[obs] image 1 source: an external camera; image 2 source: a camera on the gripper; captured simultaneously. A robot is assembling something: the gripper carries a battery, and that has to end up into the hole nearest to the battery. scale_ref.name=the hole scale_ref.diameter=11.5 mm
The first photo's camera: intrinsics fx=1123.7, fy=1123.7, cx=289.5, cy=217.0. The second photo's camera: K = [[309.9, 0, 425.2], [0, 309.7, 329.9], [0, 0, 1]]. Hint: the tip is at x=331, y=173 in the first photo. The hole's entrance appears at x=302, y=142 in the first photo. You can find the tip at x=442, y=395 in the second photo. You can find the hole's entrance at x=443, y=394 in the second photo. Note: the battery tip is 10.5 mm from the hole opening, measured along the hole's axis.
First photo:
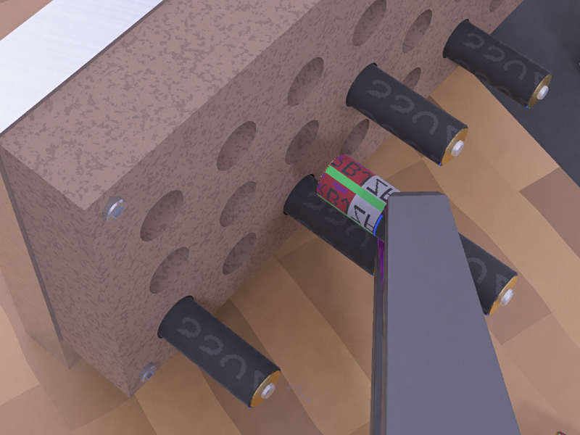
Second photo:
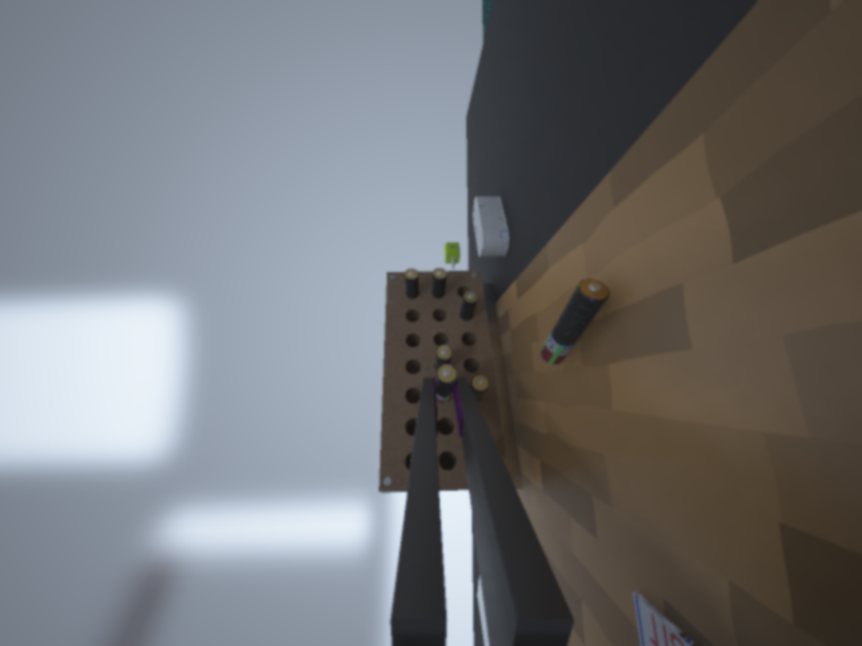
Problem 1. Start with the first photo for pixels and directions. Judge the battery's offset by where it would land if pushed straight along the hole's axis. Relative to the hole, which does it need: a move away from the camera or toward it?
away
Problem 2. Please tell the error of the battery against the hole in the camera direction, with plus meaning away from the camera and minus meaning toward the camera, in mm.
-3 mm
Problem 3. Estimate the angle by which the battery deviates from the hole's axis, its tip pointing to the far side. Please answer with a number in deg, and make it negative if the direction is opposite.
0
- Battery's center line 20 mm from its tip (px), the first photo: x=406, y=227
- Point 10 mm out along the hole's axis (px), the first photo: x=338, y=167
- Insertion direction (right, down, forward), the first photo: [-0.77, -0.56, 0.32]
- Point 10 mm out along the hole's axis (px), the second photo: x=444, y=390
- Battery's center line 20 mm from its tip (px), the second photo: x=444, y=386
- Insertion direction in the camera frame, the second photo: [0.00, 0.45, 0.89]
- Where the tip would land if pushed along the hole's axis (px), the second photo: x=441, y=399
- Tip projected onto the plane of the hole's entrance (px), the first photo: x=292, y=147
